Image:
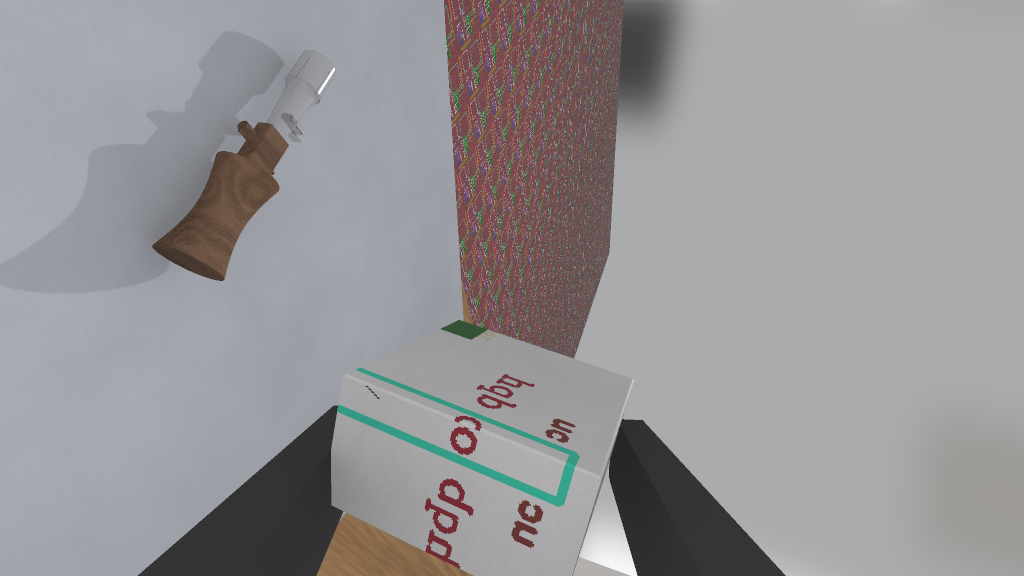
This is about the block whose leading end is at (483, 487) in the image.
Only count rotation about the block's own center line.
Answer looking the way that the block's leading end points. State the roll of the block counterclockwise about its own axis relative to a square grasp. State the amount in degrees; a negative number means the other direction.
-21
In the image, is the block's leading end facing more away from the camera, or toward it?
Away
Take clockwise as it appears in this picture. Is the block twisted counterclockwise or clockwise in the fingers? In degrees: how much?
21 degrees clockwise
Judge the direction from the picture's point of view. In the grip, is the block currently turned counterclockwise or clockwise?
Clockwise
